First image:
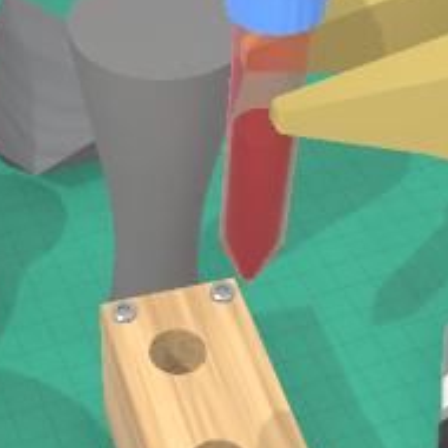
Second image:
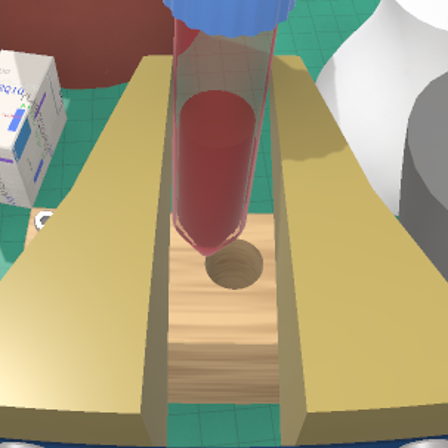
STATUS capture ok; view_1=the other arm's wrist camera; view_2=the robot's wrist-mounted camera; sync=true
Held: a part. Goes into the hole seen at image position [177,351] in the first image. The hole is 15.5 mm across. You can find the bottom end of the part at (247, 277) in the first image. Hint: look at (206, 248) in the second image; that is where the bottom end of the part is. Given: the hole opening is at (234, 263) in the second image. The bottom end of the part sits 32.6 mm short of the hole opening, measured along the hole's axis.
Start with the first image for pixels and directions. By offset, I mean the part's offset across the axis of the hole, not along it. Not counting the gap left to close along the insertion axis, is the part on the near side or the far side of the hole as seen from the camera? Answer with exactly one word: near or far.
near

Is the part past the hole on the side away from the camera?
No

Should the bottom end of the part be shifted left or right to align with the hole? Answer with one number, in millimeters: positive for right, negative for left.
-15.8

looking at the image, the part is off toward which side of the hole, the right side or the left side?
the right side

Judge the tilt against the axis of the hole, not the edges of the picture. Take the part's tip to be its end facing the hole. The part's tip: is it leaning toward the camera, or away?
toward

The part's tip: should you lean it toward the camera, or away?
away
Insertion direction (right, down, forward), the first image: [0.01, 0.58, 0.82]
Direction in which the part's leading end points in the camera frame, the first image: [0.02, 0.61, 0.79]
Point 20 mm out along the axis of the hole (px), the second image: (236, 224)
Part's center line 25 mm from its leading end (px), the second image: (212, 182)
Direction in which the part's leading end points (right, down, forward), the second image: [-0.08, 0.67, 0.74]
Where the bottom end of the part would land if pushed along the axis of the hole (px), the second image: (206, 311)
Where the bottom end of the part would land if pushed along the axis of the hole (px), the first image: (236, 361)
